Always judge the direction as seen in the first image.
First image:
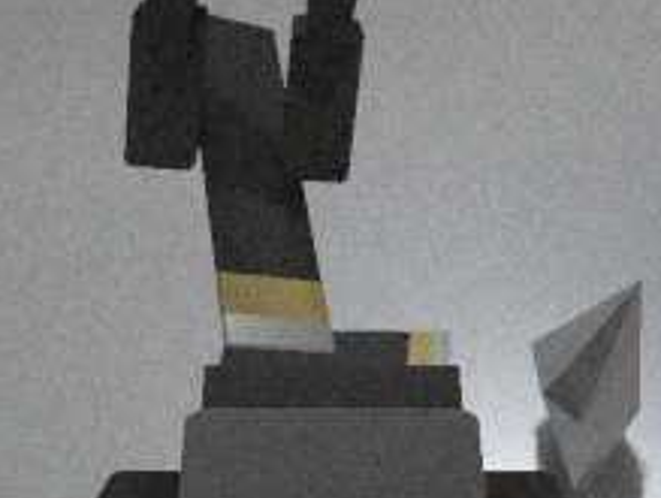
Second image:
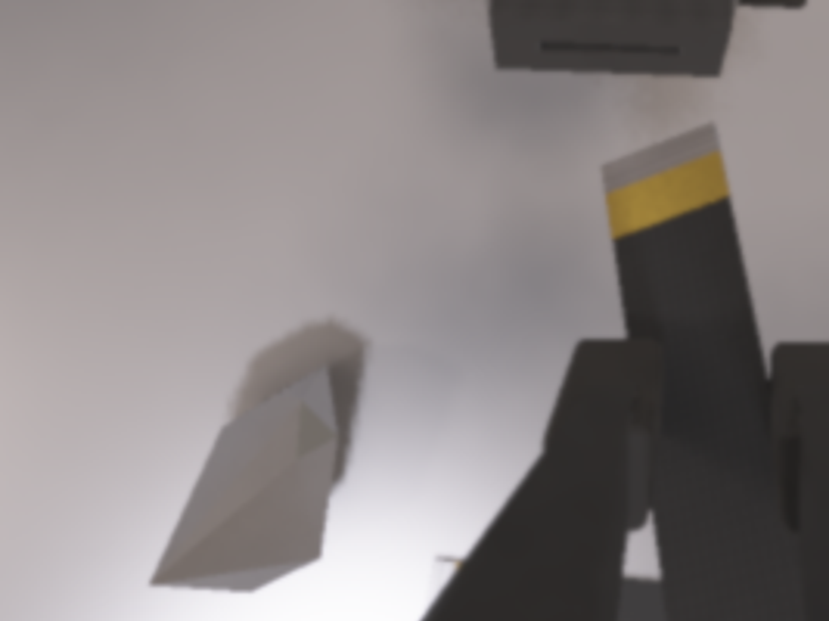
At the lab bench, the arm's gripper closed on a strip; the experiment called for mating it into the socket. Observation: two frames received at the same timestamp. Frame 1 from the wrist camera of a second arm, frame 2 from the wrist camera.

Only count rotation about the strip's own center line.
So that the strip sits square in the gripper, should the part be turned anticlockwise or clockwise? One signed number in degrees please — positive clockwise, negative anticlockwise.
-26

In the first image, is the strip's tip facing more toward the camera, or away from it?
Toward
